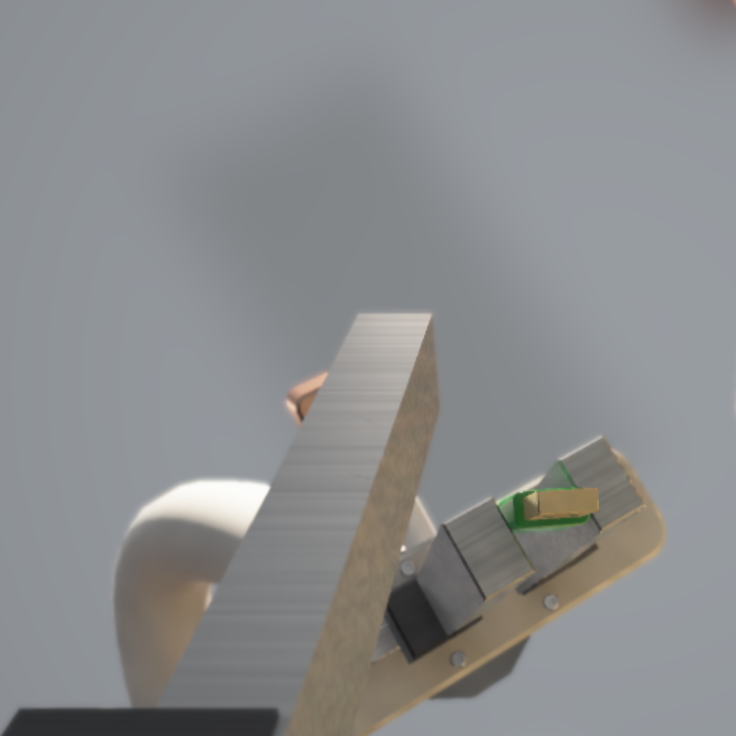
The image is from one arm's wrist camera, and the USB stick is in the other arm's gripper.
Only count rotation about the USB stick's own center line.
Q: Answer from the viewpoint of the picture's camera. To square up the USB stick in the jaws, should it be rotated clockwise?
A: No
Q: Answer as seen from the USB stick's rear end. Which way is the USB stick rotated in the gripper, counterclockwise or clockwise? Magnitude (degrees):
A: Counterclockwise, 25 degrees
